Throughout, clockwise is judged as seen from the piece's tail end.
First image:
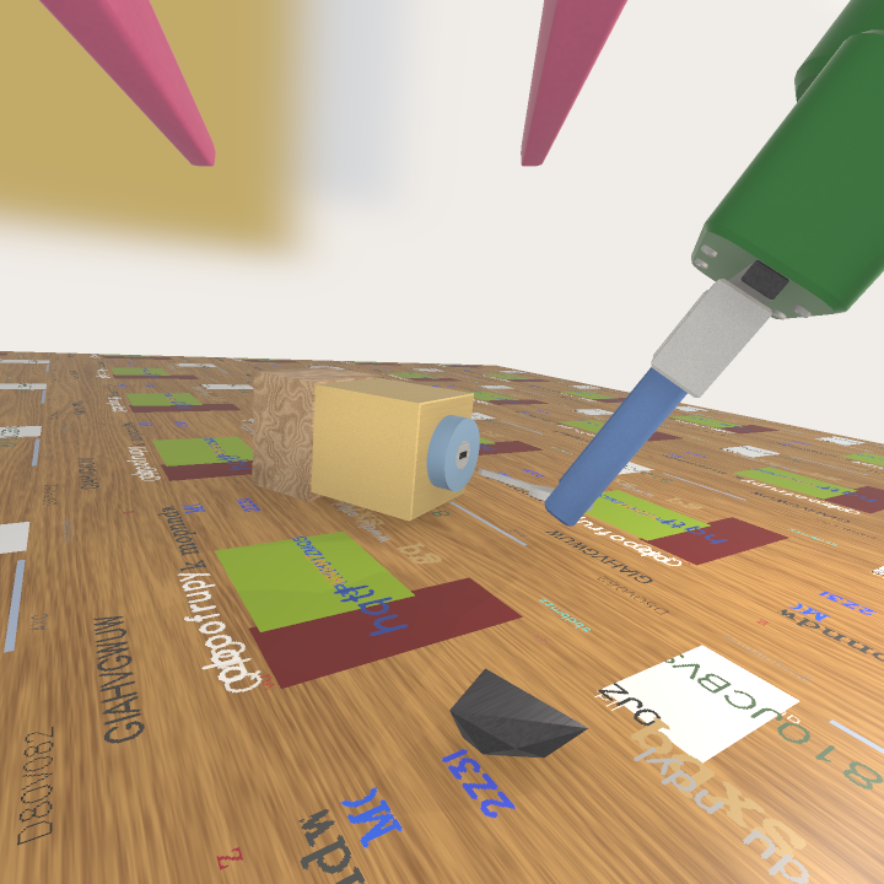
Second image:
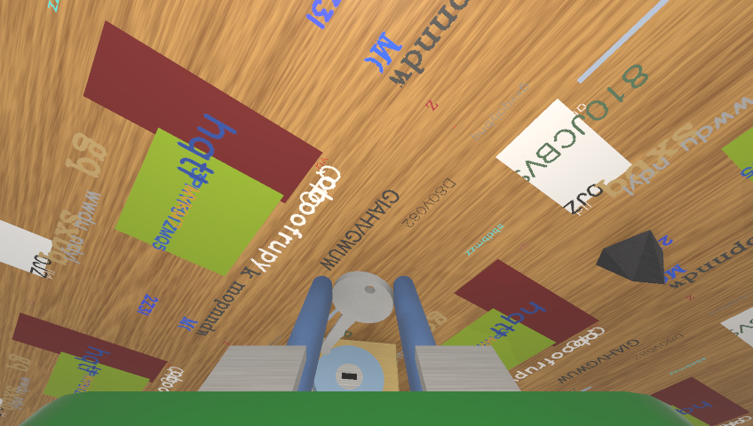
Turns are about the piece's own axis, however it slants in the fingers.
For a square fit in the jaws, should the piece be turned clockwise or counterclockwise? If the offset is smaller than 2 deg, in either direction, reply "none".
counterclockwise

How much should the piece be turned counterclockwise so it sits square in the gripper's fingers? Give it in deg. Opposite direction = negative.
13
